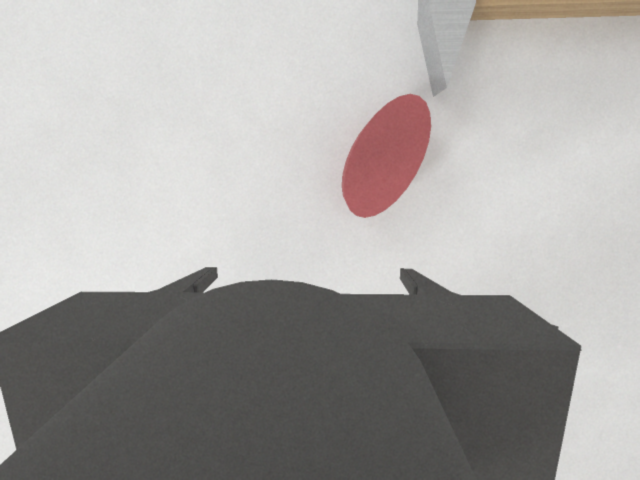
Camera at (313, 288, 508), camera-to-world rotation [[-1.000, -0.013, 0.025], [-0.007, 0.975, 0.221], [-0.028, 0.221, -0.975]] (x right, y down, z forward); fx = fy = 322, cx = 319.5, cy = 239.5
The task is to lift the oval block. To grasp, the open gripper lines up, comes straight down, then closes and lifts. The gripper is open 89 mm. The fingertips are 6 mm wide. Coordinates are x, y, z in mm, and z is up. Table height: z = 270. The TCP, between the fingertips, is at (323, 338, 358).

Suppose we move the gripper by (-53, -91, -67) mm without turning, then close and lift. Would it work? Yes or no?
No
